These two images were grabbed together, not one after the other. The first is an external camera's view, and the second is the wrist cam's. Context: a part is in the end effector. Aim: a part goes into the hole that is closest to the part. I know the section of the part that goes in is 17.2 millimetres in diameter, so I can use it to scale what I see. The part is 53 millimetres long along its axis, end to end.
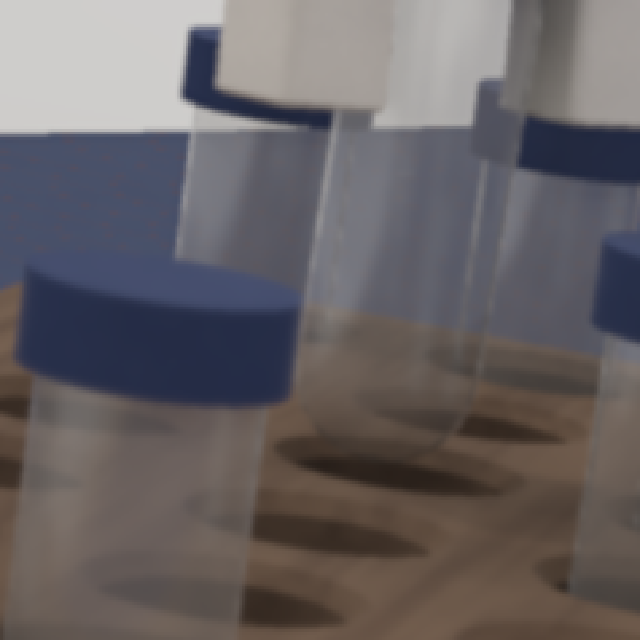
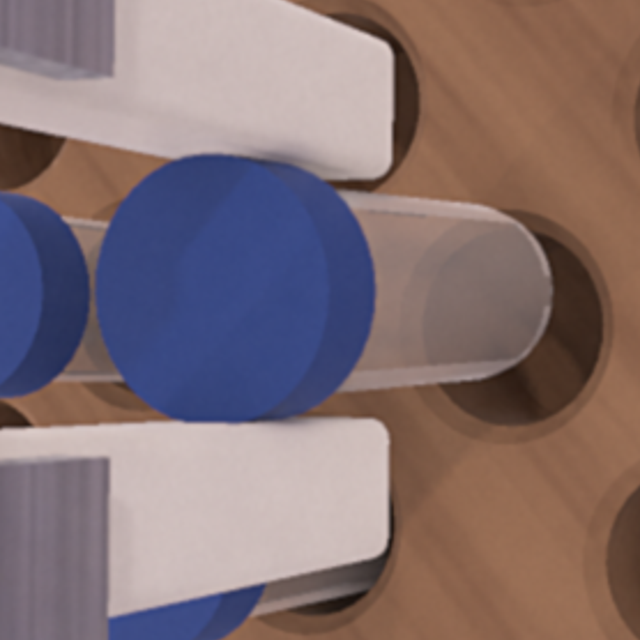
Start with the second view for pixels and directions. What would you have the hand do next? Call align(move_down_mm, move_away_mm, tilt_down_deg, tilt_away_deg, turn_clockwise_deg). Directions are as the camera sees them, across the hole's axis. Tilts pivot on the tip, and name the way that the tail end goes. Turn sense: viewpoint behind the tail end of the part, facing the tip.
align(3.5, -0.4, -2, 0, 0)
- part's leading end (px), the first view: (371, 459)
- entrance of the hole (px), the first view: (400, 465)
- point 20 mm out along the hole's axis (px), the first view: (430, 258)
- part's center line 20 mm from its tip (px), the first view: (406, 250)
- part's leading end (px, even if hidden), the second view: (500, 292)
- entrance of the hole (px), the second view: (503, 327)
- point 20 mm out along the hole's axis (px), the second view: (414, 322)
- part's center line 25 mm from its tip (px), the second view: (385, 291)
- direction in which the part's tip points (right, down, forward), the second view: [0.38, -0.04, 0.93]
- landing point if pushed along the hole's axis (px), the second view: (503, 292)
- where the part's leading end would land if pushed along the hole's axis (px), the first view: (370, 465)
